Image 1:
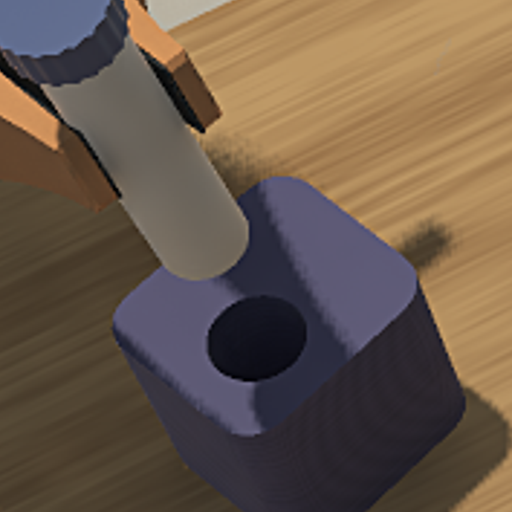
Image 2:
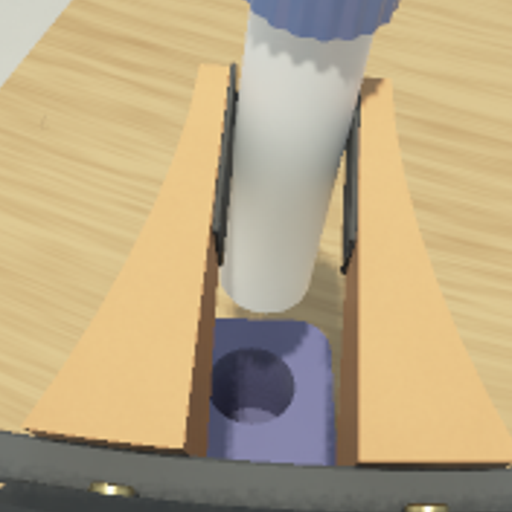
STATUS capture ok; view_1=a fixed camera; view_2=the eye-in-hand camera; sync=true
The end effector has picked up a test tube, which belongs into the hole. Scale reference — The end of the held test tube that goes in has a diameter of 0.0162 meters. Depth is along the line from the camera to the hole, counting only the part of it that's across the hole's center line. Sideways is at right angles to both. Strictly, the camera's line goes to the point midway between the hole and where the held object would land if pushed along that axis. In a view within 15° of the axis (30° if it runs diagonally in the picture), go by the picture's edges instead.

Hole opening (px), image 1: (256, 338)
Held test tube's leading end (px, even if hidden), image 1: (205, 242)
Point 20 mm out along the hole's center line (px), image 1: (228, 280)
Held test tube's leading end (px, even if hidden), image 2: (263, 277)
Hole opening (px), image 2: (251, 385)
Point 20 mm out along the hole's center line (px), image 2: (251, 342)
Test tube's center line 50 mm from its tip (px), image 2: (300, 83)
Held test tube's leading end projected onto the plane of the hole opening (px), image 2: (261, 371)
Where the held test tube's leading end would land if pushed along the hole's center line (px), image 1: (261, 356)
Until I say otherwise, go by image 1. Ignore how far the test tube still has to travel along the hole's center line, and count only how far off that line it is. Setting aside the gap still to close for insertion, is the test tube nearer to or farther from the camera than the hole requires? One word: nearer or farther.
nearer
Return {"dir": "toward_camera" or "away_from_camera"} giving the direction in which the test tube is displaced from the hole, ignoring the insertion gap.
{"dir": "toward_camera"}
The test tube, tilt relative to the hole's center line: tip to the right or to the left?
Right
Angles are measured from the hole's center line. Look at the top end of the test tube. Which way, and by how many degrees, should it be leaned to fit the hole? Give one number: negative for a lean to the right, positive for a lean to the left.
-4°
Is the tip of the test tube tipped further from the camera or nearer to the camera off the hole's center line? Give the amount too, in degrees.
Further, 1°
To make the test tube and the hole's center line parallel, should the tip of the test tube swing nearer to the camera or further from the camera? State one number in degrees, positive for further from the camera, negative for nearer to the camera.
-1
